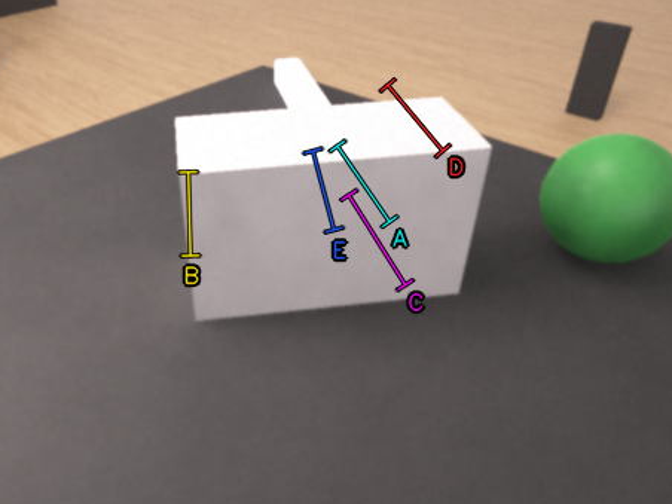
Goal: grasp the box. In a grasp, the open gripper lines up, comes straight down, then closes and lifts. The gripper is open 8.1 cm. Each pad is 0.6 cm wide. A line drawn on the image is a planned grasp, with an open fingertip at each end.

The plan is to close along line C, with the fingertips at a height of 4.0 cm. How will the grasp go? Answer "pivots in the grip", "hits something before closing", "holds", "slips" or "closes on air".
hits something before closing
